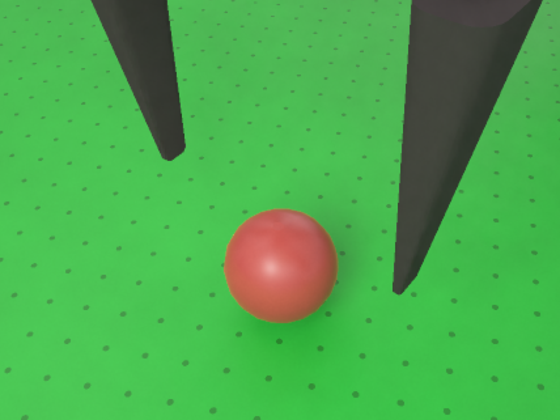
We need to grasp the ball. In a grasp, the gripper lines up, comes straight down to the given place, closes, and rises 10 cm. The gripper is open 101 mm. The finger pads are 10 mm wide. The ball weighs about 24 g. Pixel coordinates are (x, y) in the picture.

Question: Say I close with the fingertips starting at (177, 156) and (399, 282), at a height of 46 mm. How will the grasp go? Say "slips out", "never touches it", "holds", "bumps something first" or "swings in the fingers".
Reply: never touches it
